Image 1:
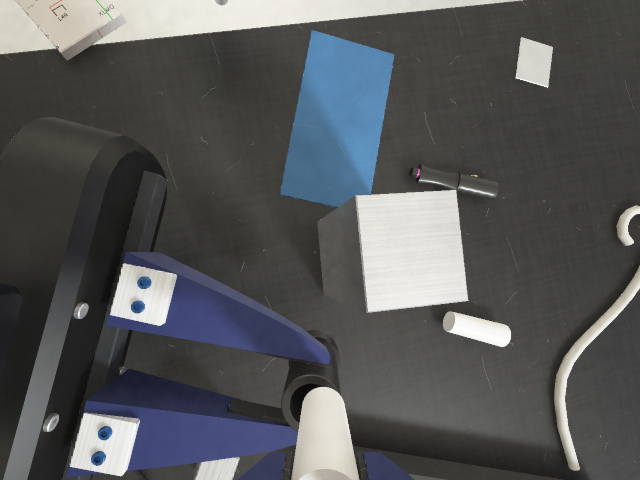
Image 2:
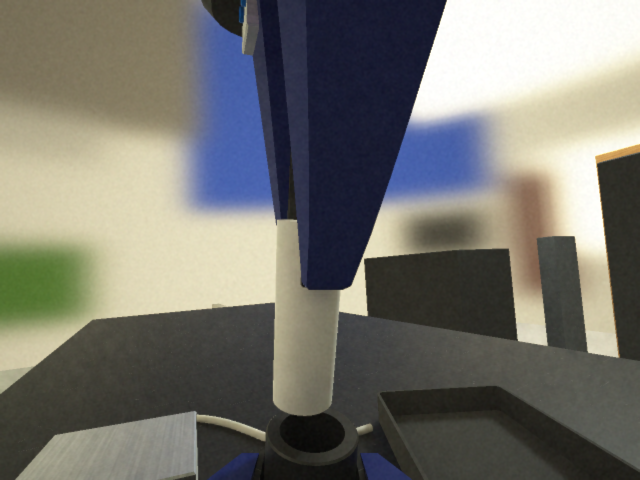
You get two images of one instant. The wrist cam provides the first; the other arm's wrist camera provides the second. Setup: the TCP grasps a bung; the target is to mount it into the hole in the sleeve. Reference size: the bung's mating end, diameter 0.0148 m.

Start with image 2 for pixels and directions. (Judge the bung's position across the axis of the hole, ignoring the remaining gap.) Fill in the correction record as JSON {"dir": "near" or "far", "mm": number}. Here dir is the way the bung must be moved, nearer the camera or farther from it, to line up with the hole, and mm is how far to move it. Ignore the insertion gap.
{"dir": "near", "mm": 3.5}

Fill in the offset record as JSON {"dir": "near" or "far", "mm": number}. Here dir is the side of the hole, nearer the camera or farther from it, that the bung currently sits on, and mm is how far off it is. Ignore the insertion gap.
{"dir": "far", "mm": 3.5}

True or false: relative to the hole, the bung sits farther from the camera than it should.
True

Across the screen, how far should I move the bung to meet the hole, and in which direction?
2.7 mm to the right

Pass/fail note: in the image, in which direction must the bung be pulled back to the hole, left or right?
Right
